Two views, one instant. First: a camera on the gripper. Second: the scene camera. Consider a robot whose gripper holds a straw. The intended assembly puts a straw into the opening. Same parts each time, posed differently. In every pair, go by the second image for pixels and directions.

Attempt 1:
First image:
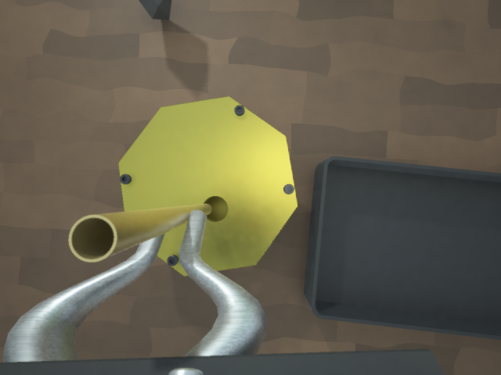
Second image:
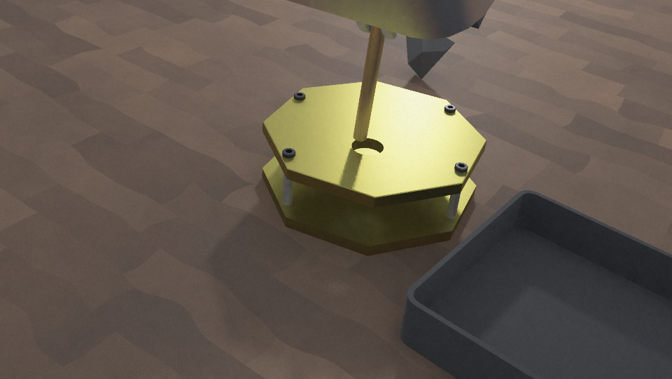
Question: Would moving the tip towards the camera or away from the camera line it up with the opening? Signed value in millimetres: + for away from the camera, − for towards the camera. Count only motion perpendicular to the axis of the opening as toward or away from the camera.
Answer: -2.4
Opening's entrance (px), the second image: (367, 146)
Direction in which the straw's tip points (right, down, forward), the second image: [-0.12, 0.79, 0.60]

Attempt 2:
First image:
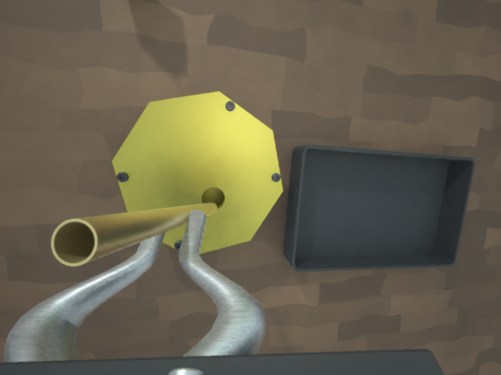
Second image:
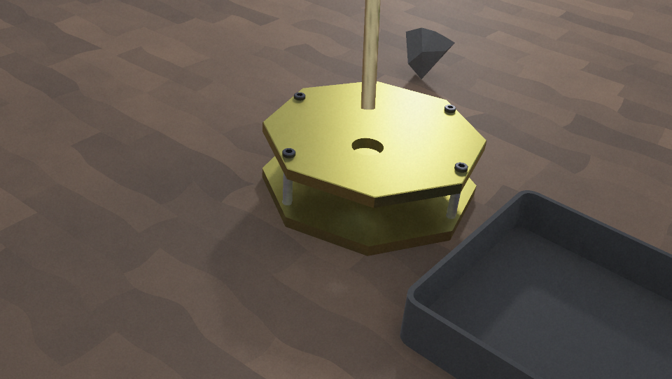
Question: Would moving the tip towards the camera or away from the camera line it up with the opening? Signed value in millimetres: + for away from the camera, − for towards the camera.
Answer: +0.5
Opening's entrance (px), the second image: (367, 146)
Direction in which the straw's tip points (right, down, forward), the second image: [-0.03, 0.94, 0.33]

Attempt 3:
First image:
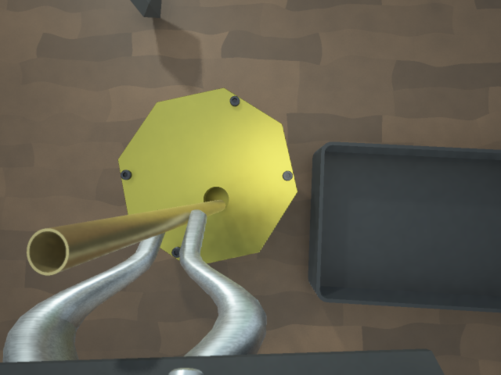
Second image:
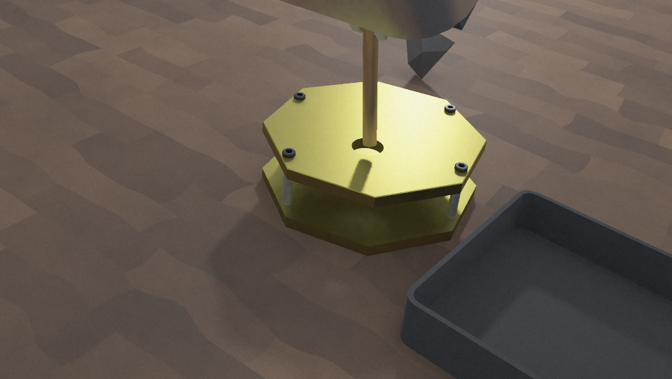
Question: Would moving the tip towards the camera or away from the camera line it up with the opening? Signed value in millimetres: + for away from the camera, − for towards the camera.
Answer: +5.0
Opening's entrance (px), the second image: (367, 146)
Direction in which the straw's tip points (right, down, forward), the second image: [0.02, 0.83, 0.56]

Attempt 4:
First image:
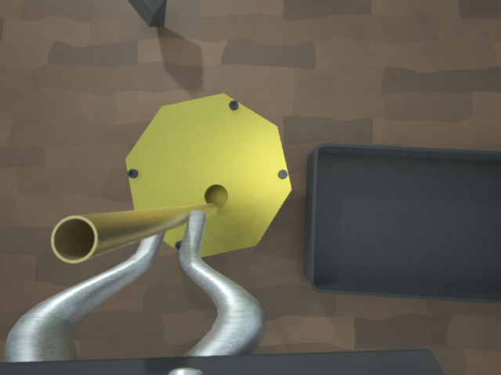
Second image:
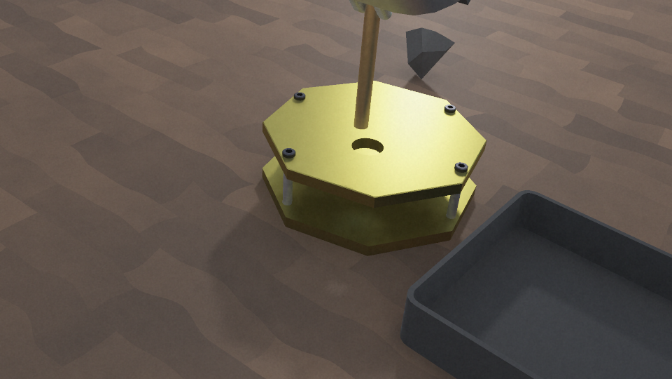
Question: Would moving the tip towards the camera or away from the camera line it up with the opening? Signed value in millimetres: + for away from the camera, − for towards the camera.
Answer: +7.0
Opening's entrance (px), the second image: (367, 146)
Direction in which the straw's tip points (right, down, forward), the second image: [-0.07, 0.81, 0.58]

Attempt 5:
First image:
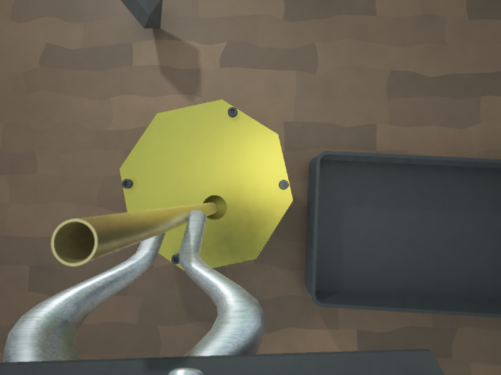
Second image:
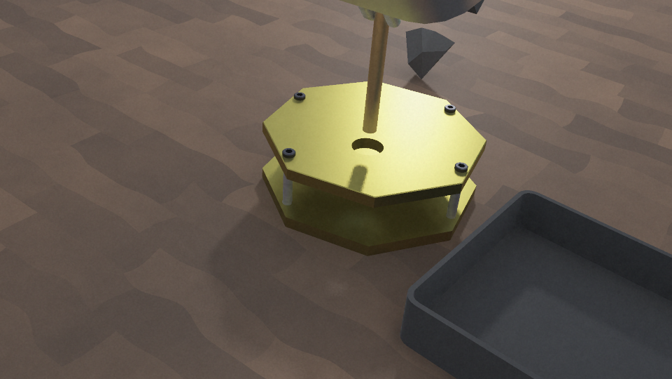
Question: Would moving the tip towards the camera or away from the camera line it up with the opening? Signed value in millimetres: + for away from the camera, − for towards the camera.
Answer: 0.0
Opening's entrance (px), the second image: (367, 146)
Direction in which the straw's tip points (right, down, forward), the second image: [-0.07, 0.81, 0.58]
